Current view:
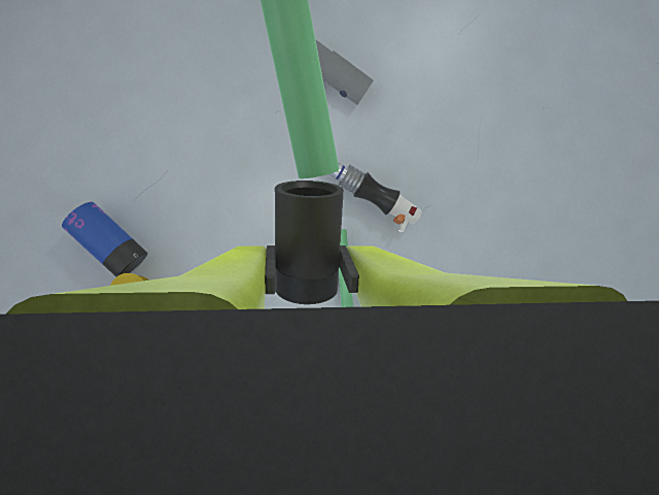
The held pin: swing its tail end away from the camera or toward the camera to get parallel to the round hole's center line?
Toward
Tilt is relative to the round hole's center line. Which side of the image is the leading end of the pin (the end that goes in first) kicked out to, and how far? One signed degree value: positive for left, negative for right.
-13°
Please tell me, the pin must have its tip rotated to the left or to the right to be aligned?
To the left.
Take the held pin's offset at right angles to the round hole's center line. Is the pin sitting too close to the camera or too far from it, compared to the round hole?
Too far
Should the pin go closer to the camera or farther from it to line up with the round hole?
Closer
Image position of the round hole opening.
(309, 188)
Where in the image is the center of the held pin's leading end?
(318, 173)
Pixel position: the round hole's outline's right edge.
(332, 189)
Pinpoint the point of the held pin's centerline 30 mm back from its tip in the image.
(289, 27)
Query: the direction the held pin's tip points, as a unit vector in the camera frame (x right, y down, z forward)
[0.19, 0.93, 0.31]
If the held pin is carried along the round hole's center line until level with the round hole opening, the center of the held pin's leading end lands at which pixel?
(318, 181)
